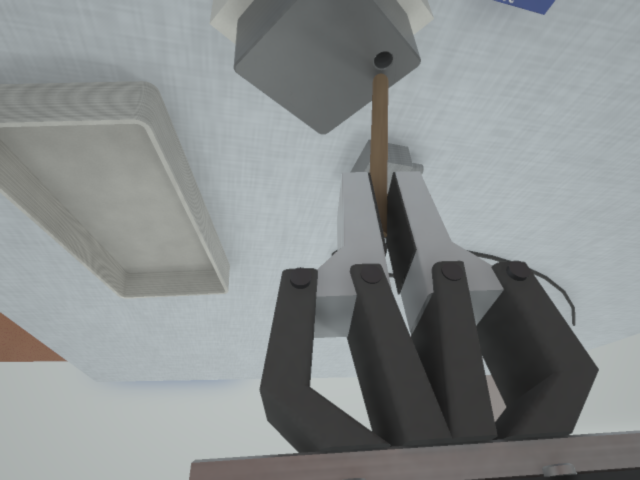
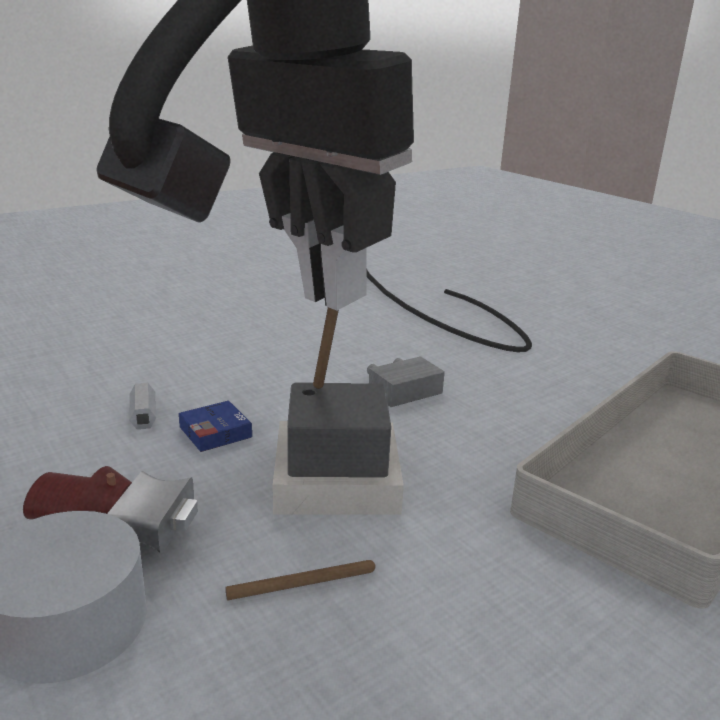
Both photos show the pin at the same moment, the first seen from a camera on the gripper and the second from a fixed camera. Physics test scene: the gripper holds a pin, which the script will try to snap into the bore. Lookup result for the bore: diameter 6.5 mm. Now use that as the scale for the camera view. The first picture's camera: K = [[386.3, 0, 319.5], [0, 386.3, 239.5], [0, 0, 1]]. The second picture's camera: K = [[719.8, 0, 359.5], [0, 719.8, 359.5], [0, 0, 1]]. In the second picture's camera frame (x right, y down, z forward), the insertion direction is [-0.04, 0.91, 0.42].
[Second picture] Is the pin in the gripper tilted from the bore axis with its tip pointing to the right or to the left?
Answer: Left
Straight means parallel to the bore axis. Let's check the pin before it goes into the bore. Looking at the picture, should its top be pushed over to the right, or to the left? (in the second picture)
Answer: Left
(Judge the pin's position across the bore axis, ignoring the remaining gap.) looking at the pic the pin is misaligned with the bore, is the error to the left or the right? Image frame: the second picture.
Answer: to the right
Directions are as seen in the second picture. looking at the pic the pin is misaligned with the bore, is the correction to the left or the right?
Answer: to the left
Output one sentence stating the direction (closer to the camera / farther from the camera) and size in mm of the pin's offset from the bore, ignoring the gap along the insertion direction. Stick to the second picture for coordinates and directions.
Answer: The pin is 4 mm farther from the camera.
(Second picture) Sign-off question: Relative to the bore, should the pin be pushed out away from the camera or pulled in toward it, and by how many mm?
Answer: In toward the camera, 4 mm
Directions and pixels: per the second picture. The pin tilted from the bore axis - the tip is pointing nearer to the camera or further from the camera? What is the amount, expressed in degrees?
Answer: 2 degrees further
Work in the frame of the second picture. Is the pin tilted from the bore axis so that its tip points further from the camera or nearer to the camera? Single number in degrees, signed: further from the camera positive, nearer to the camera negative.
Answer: 2
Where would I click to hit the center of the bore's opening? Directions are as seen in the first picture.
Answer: (383, 60)
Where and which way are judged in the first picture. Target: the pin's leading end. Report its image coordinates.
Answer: (380, 76)
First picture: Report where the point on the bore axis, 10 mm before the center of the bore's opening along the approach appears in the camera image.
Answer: (387, 79)
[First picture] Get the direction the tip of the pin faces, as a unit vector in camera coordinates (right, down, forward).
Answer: [0.08, -0.90, 0.43]
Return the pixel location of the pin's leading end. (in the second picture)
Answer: (317, 388)
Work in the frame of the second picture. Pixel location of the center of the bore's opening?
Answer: (309, 392)
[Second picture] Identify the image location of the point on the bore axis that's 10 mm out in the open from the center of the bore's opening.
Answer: (309, 374)
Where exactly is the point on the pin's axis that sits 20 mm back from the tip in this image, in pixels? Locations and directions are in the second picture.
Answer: (324, 353)
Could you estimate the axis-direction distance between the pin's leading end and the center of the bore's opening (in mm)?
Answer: 0
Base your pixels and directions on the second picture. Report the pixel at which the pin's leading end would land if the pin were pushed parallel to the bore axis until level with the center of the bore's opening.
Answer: (317, 388)
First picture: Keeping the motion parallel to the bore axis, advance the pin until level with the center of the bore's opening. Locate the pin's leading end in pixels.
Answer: (380, 76)
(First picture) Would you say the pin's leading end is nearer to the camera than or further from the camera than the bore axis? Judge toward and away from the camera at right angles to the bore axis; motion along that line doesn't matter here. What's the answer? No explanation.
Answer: Further
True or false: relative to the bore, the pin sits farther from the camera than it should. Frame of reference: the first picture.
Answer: True
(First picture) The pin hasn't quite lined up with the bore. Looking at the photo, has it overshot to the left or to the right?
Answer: It has overshot to the left.
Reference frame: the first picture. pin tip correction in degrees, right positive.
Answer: -9
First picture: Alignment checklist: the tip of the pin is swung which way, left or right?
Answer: right
